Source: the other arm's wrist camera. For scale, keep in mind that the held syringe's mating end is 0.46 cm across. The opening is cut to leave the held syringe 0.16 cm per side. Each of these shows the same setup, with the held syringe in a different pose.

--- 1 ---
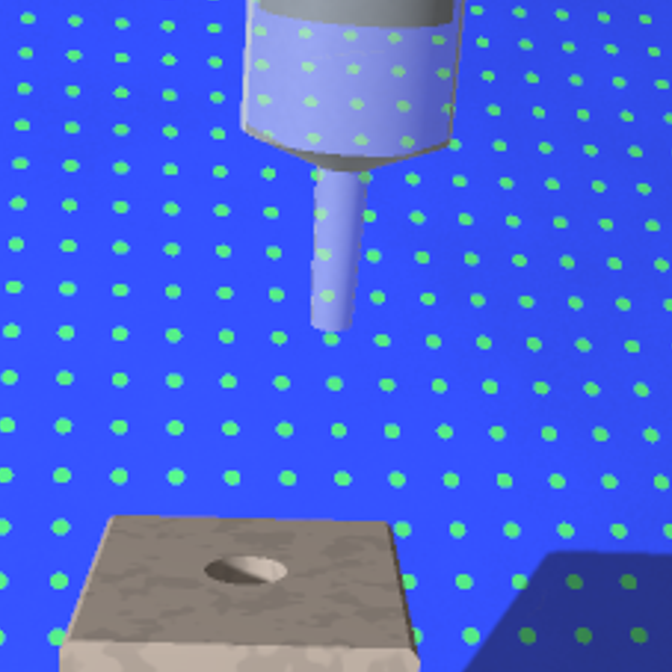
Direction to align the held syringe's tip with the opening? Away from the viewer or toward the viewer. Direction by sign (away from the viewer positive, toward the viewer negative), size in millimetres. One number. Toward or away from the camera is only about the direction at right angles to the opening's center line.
3.1
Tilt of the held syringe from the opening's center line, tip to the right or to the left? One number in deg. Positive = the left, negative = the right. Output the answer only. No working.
2
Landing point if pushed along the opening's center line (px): (322, 583)

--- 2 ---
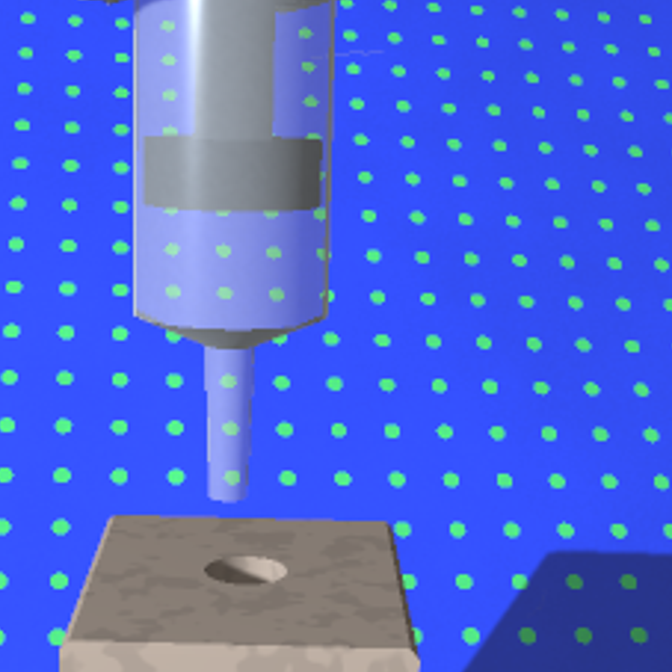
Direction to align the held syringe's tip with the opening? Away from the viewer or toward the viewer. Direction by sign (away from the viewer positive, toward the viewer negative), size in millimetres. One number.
-1.7
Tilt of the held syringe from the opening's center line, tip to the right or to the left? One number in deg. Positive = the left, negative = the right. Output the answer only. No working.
0
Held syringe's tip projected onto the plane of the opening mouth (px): (226, 563)

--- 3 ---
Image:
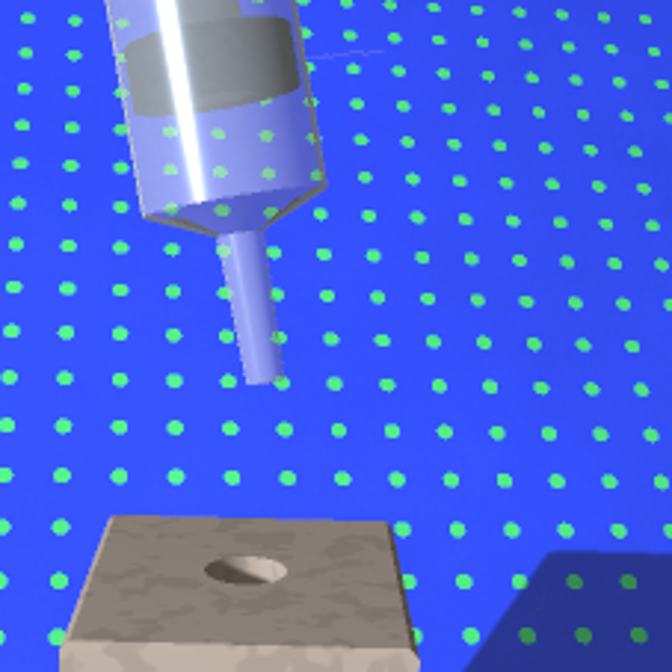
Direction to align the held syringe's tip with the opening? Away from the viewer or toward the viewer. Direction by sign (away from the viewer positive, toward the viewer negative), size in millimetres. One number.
-6.3
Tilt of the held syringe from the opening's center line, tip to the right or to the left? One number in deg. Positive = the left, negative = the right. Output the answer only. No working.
-11
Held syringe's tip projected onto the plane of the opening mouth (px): (261, 548)

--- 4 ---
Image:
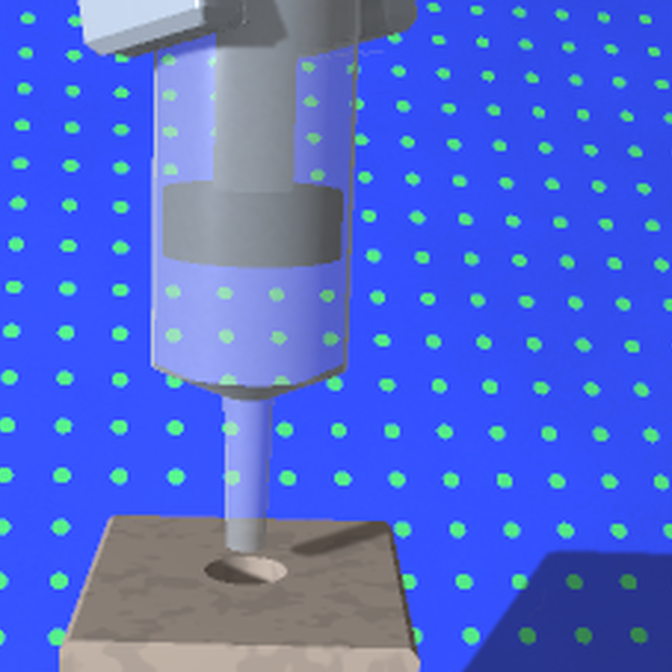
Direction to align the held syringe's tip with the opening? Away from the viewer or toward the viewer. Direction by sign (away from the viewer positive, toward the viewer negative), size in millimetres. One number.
-0.1
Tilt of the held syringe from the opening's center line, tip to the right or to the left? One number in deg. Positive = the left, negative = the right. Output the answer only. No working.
0
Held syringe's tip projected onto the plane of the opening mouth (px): (244, 569)

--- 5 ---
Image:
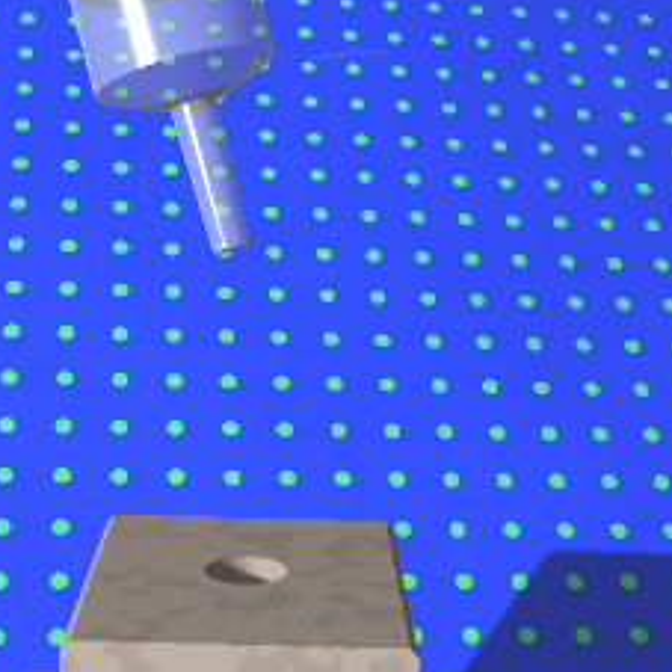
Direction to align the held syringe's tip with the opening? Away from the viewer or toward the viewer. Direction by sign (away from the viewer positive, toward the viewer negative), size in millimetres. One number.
-9.9
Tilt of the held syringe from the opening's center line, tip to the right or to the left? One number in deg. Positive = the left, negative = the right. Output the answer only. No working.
-16
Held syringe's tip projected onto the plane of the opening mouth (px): (226, 536)
